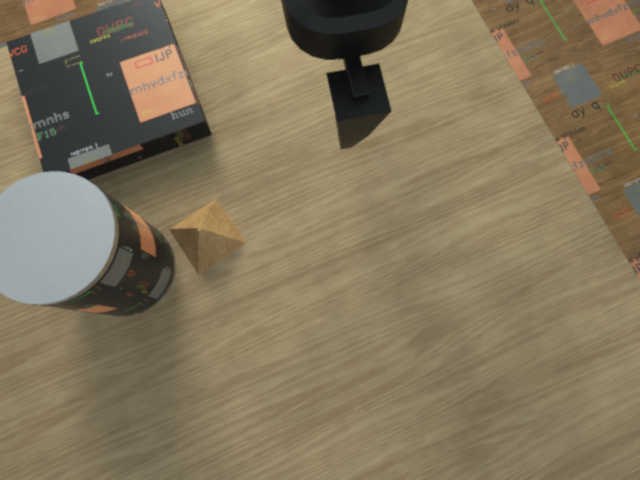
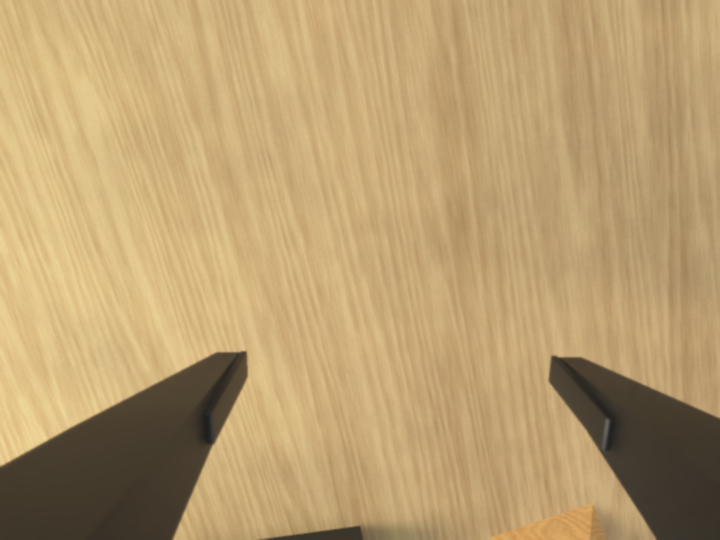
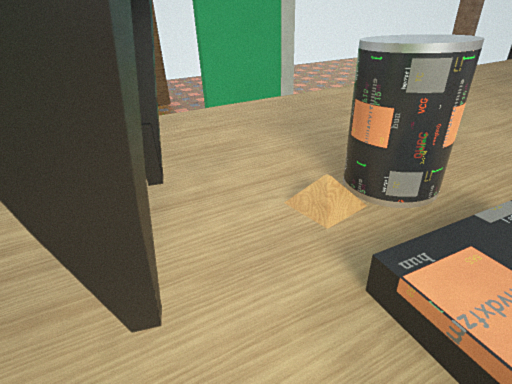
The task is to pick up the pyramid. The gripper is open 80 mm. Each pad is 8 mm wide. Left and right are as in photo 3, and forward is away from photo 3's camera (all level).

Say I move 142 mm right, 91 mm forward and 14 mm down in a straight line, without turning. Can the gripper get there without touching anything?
No
